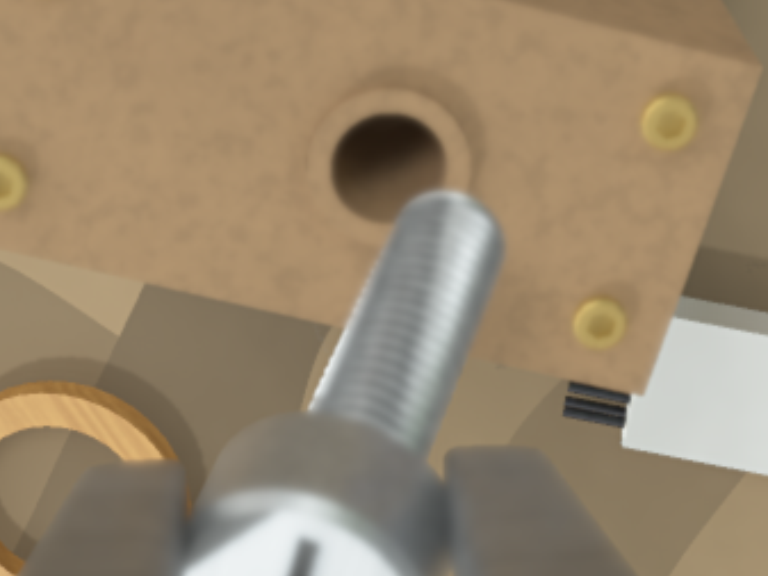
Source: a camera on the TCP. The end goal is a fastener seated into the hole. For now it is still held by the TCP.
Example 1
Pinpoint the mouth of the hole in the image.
(388, 169)
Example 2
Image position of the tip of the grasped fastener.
(451, 236)
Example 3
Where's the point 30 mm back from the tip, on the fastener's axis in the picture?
(333, 515)
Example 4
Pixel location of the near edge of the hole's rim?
(379, 113)
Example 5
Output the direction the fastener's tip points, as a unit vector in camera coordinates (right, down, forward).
[0.25, -0.66, 0.71]
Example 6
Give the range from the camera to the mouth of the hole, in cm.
17.0 cm
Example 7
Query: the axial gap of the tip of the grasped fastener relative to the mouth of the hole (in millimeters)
14 mm
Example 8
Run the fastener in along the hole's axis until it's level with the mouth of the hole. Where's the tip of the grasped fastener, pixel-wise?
(438, 165)
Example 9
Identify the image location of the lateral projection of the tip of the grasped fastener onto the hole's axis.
(398, 240)
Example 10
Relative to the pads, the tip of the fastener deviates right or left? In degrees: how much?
right, 17.7°
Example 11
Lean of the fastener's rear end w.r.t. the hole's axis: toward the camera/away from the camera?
away
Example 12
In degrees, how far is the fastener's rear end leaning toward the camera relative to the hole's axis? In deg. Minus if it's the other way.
-9.6
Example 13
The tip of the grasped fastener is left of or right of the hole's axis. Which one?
right
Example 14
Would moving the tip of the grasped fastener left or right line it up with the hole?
left
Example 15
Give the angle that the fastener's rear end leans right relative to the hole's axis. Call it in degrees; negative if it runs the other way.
-19.3
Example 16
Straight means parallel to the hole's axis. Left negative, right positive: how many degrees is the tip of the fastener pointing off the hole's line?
19.3°
